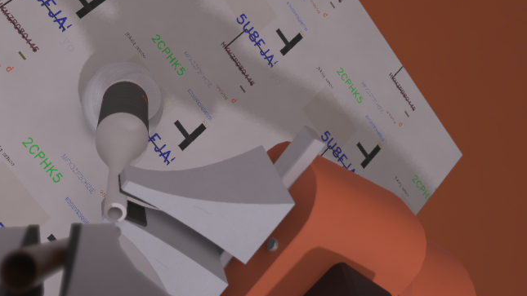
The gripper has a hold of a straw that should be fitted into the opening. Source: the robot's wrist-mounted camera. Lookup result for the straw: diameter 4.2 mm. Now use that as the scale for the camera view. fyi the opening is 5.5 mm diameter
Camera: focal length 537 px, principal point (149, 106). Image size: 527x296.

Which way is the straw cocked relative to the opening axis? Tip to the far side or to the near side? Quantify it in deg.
34 degrees to the far side
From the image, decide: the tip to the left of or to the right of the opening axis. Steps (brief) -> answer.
Tip at (115, 232), opening at (115, 213)
Gap along the axis ≈ 4.1 mm
Pushed straight in, it lands at (116, 225)
Its miss has a component of 2.1 px right
Scale that way ≈ 2.77 px/mm
Offset = 2.1 / 2.77 = 0.8 mm
Final answer: right
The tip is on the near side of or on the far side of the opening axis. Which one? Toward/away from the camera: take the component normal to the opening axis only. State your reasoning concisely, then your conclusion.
Tip at (115, 232), opening at (115, 213)
Gap along the axis ≈ 4.1 mm
Pushed straight in, it lands at (116, 225)
Its miss has a component of 11.9 px to the far side
Scale that way ≈ 2.33 px/mm
Offset = 11.9 / 2.33 = 5.1 mm
Final answer: far side
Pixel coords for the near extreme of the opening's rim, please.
(115, 206)
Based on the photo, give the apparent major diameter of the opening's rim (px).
15
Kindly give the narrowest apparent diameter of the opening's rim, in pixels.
13
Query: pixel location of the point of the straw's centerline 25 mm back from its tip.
(109, 234)
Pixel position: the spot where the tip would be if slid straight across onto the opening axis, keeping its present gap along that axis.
(114, 219)
